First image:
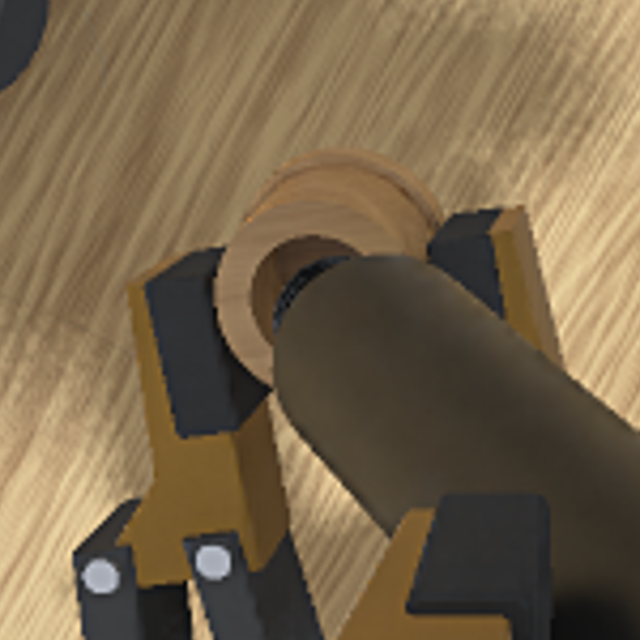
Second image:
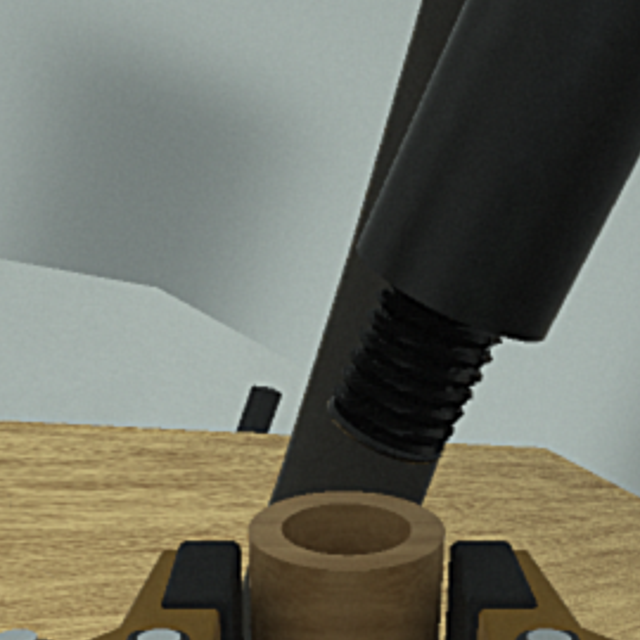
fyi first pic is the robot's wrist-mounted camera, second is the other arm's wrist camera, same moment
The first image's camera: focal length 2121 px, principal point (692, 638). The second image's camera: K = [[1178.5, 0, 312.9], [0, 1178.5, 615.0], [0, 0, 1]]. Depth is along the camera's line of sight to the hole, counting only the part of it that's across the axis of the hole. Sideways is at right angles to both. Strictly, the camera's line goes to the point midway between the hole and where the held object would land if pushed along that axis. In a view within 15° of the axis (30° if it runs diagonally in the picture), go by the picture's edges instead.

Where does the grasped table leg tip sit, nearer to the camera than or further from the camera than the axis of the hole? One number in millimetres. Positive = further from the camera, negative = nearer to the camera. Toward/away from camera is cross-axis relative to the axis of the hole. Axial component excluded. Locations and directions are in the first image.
-3.3

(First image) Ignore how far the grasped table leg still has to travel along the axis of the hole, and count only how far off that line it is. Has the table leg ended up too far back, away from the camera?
No

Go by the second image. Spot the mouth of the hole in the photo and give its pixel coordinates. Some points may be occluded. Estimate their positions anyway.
(346, 528)

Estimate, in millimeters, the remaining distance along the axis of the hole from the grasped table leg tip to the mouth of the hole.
12.6 mm

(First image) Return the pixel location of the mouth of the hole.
(317, 302)

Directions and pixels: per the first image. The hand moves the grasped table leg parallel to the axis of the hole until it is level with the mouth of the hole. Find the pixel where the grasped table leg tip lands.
(351, 292)

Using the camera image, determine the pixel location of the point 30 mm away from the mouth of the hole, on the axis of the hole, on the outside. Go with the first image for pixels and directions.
(275, 370)

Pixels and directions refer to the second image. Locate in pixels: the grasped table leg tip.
(383, 432)

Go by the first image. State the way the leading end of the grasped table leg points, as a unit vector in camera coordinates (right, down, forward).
[-0.40, -0.37, 0.84]

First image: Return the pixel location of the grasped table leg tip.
(336, 319)

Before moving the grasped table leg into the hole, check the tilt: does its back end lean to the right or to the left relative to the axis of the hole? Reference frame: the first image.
Right

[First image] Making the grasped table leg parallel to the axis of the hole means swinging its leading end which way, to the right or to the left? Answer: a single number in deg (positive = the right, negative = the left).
+19

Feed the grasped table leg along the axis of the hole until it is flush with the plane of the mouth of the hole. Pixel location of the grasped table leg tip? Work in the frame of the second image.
(380, 526)

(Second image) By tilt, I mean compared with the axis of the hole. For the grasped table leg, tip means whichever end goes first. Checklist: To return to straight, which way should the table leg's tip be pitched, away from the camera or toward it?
The tip should be pitched 3° toward the camera.

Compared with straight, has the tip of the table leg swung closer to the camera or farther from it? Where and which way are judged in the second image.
farther
